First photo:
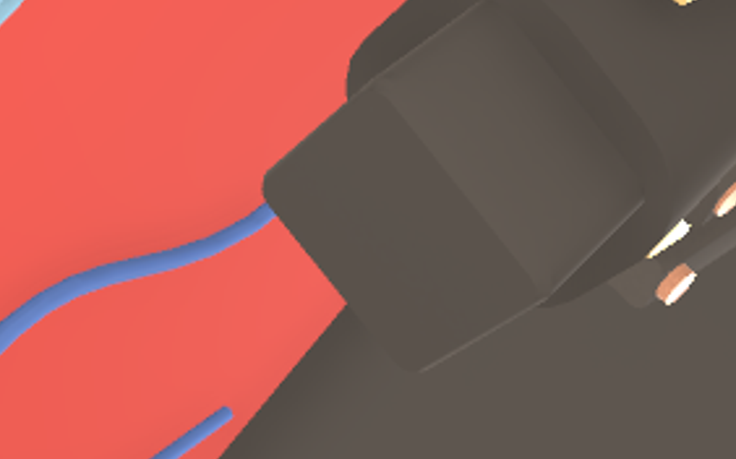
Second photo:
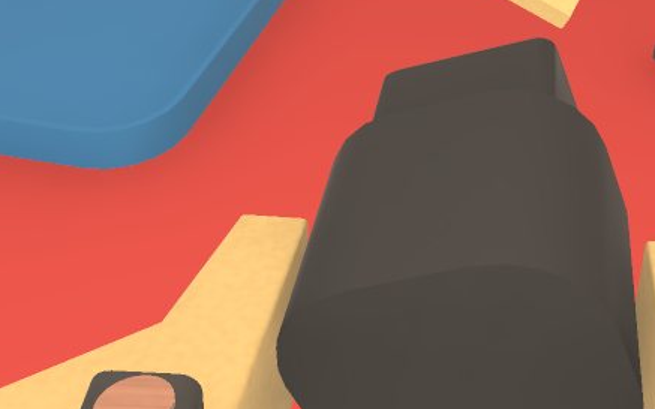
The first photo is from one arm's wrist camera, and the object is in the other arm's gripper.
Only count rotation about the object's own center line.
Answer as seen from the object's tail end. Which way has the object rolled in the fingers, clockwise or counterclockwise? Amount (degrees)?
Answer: 22 degrees counterclockwise
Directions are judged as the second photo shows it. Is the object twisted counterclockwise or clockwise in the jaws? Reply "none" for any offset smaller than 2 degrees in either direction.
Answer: Counterclockwise
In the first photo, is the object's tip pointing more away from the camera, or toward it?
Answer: Toward
